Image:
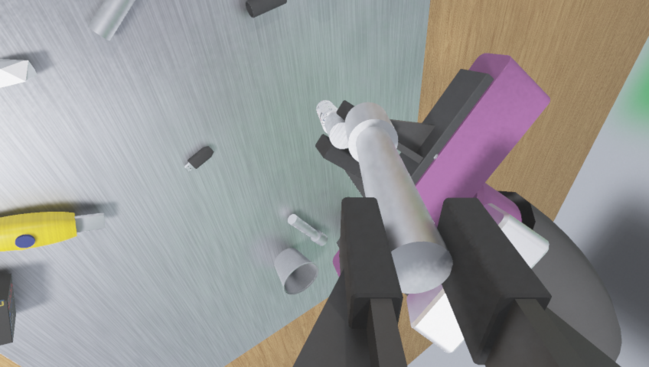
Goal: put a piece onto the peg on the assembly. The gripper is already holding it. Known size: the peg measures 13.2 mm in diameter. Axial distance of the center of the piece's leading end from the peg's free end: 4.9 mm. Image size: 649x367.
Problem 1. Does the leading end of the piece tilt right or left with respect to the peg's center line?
right
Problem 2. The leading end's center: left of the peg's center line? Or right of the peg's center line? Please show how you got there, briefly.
Leading end at x=366, y=123, peg at x=342, y=135
Gap along the axis ≈ 4.9 mm
Pushed straight on, it lands at x=364, y=121
Its miss has a component of 21.5 px right
Scale that way ≈ 1.99 px/mm
Offset = 21.5 / 1.99 = 10.8 mm
Answer: right
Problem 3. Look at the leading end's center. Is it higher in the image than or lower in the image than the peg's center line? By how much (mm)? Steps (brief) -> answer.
Leading end at x=366, y=123, peg at x=342, y=135
Gap along the axis ≈ 4.9 mm
Pushed straight on, it lands at x=364, y=121
Its miss has a component of 13.7 px up in the image
Scale that way ≈ 2.01 px/mm
Offset = 13.7 / 2.01 = 6.8 mm
Answer: higher, 6.8 mm
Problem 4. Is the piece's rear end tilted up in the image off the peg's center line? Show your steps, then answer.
Leading end at x=366, y=123
50 mm back along its center line: x=383, y=173
If it were straight, that would be at x=393, y=144
The difference has a component of 30.1 px down in the image
At about 2.86 px/mm, that's 30.1 / 2.86 = 10.5 mm
Its rear end leans asin(10.5 / 50) = 12° that way, so its leading end points up in the image
Answer: no
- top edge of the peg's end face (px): x=342, y=122
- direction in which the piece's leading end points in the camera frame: [-0.01, -0.51, 0.86]
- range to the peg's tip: 16.3 cm
